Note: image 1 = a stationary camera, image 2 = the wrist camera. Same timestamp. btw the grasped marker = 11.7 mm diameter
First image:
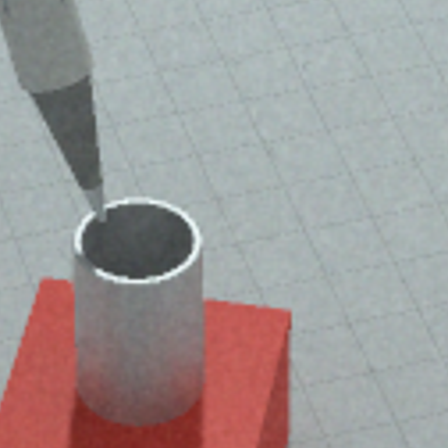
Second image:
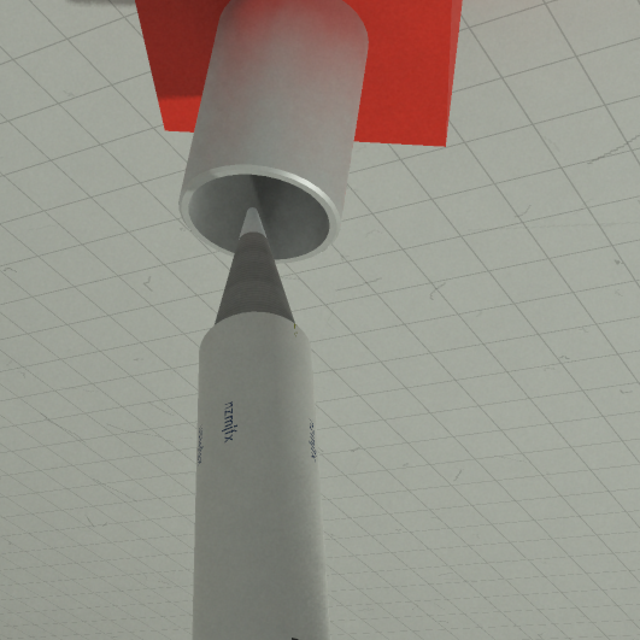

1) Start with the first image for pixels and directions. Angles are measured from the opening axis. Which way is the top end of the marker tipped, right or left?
It's tipped left.
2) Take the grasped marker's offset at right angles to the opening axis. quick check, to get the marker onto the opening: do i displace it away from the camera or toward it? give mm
toward the camera, 1 mm
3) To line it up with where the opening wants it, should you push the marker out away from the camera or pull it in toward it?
Pull in
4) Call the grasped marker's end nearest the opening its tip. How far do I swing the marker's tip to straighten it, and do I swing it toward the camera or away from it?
15.0°, away from the camera
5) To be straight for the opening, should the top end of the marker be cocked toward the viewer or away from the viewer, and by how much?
Toward the viewer, 15.0°
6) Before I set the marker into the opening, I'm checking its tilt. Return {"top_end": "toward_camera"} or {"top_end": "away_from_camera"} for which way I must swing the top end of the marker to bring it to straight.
{"top_end": "toward_camera"}
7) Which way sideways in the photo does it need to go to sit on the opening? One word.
right
